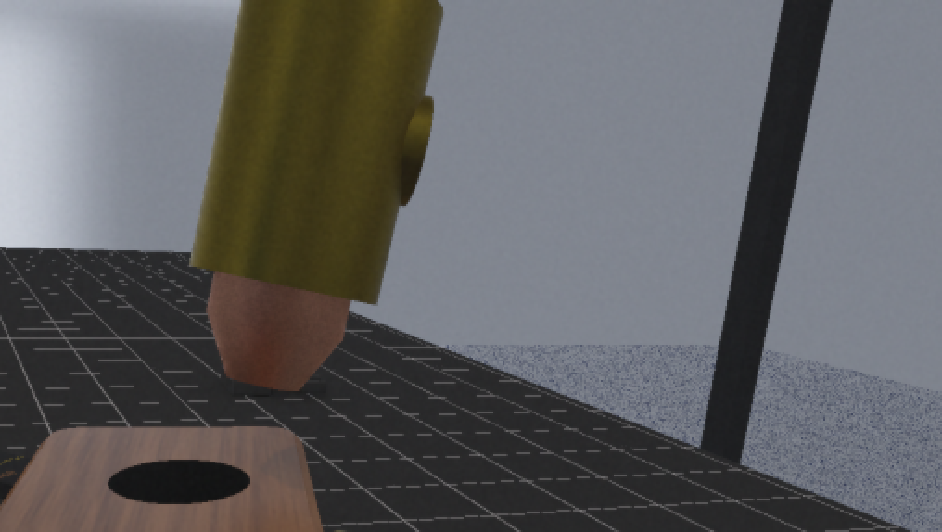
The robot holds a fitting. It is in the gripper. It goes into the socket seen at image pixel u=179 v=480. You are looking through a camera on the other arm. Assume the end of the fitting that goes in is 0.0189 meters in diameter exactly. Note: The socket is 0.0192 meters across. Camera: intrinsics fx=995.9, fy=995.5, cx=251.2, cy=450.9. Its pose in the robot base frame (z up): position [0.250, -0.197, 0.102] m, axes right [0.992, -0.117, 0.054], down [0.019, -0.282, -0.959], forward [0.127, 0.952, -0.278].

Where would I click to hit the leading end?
(262, 382)
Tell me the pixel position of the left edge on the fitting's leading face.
(226, 375)
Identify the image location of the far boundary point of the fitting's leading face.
(260, 378)
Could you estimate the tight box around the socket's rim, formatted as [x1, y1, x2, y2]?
[107, 459, 250, 504]
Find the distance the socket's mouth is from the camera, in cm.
13.5 cm
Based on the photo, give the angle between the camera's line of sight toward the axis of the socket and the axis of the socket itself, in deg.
72°
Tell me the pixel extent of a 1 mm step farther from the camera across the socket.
2.3
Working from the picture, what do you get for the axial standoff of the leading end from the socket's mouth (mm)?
12.2 mm
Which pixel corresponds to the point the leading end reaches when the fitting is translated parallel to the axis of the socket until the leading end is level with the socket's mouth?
(262, 467)
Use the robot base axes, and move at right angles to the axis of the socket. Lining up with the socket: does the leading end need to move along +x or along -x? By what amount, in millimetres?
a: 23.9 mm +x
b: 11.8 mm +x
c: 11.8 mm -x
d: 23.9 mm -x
c
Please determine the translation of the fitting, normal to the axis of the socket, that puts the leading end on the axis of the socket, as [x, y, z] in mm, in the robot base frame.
[-11.8, -4.6, -0.7]
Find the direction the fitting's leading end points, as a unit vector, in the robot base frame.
[-0.16, -0.09, -0.98]
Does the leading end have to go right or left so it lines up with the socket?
left
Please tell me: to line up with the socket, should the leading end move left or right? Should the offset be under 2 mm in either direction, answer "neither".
left
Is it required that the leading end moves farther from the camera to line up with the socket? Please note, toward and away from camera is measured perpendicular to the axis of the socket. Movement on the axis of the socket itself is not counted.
no
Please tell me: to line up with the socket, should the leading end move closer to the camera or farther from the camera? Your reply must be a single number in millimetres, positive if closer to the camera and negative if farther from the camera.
5.6
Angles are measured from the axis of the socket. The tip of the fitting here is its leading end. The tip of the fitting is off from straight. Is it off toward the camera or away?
toward
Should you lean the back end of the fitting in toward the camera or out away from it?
toward
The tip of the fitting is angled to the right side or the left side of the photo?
It is angled to the left side.
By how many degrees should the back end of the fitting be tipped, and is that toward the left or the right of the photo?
12°, toward the left.
